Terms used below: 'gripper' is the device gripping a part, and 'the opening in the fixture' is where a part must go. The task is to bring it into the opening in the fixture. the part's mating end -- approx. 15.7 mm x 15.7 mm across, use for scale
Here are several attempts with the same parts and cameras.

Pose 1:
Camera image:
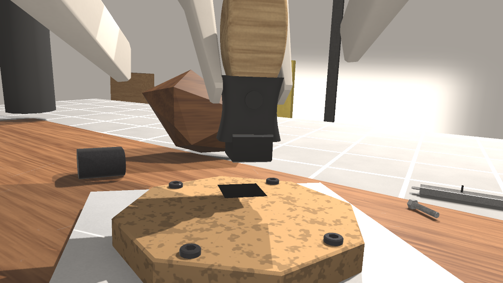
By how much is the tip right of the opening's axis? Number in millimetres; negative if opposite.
2.0
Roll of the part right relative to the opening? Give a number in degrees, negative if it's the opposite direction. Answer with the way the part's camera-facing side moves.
-1
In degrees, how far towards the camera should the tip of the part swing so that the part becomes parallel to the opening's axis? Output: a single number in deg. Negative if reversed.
0
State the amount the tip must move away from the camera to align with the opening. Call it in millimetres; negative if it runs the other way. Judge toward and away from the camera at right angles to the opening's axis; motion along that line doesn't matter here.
6.9
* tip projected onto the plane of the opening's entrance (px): [246, 195]

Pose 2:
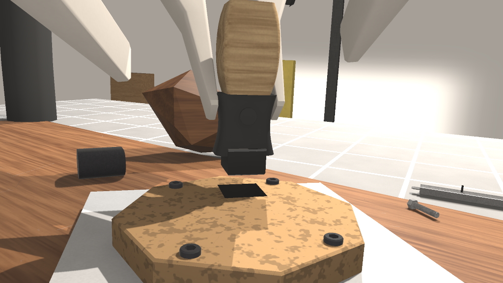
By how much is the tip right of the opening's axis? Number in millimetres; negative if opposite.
0.0
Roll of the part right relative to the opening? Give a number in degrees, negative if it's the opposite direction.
0
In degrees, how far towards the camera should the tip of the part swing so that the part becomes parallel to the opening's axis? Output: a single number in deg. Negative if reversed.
0
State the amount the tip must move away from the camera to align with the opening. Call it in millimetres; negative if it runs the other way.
0.0
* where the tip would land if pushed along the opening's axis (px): [241, 190]
